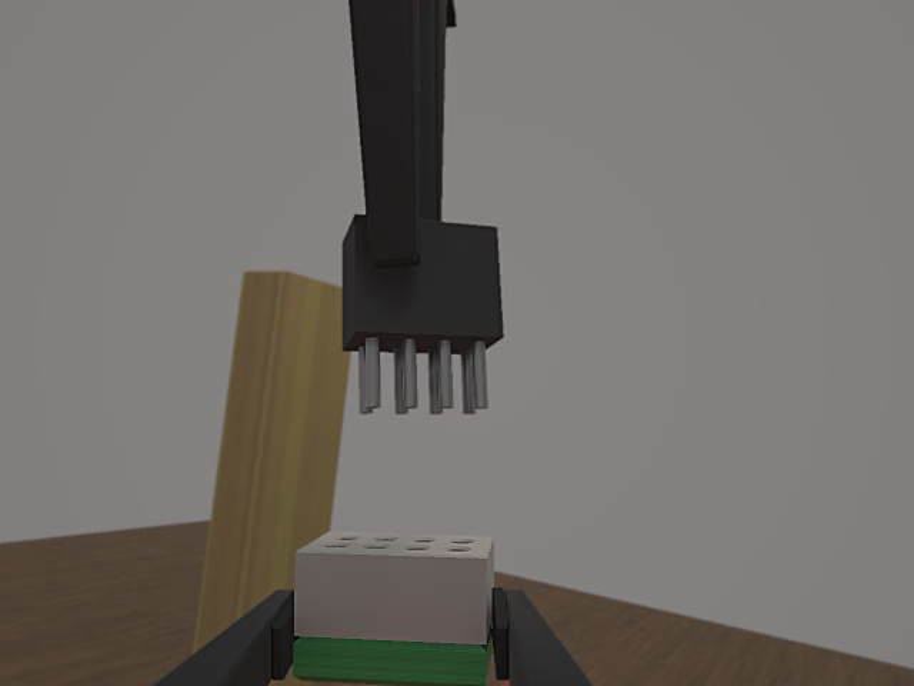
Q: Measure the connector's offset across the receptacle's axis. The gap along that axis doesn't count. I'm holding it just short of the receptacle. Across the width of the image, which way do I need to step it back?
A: To the left.
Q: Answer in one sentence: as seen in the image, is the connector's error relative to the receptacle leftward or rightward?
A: Its error is rightward.
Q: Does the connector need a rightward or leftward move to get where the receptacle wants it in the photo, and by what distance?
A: Leftward, 4.4 mm
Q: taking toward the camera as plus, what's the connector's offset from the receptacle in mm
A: -10.5 mm
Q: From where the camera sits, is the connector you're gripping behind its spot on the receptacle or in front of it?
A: Behind
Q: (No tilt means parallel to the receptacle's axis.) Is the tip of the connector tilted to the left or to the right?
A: The tip is tilted to the right.
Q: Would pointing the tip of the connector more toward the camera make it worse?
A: Yes
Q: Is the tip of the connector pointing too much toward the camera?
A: Yes
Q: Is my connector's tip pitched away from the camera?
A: No.
